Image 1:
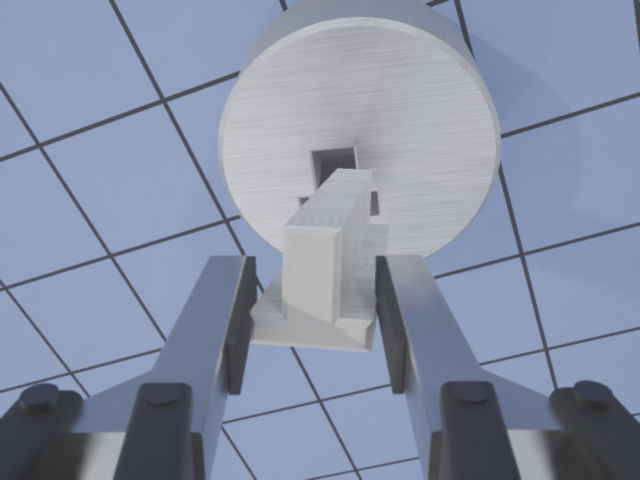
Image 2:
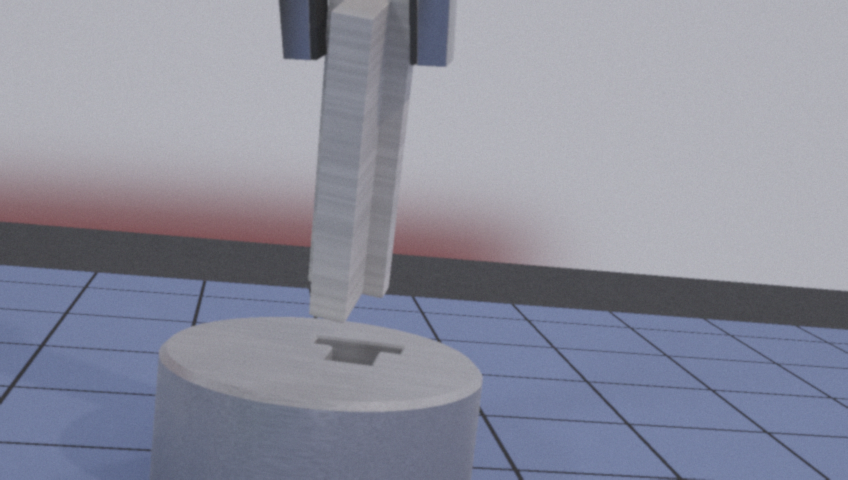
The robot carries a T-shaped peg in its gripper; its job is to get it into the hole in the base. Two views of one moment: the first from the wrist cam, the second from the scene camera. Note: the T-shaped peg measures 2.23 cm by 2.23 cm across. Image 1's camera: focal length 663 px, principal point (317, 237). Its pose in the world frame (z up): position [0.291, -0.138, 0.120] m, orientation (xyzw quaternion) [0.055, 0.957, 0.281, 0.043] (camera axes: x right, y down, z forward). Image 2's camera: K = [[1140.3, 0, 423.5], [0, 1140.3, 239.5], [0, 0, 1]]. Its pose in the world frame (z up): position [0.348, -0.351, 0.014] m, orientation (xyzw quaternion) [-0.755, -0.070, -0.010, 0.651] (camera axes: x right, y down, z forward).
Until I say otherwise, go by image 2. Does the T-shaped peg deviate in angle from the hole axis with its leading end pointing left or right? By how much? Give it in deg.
0°
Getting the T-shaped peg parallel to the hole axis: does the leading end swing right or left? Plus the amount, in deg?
0°
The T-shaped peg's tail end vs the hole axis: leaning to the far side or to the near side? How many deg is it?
near side, 21°
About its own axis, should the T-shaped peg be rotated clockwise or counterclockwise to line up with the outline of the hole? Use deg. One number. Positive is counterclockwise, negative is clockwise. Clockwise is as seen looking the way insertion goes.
7
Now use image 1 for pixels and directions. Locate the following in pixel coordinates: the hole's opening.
(337, 186)
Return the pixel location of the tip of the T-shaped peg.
(353, 205)
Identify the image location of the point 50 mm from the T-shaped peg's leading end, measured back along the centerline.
(335, 241)
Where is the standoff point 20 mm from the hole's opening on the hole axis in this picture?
(335, 218)
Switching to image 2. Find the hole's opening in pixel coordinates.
(353, 351)
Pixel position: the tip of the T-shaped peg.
(339, 301)
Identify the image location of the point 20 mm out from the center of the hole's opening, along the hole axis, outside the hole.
(360, 282)
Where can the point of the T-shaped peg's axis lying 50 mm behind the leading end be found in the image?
(353, 141)
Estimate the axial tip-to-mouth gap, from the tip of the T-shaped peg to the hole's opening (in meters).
0.0139 m
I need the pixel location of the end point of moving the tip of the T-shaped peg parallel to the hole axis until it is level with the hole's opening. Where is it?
(334, 348)
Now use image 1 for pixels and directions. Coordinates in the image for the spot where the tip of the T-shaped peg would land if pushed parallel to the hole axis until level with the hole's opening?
(353, 183)
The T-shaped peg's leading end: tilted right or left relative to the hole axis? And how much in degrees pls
right, 5°
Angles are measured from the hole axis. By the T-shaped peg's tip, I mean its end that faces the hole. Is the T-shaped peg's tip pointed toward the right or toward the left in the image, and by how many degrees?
Toward the right, 5°
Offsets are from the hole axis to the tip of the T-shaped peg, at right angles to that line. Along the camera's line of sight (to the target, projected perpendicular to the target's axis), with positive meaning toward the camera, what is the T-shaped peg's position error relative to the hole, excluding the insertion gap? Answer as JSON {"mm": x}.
{"mm": 1.1}
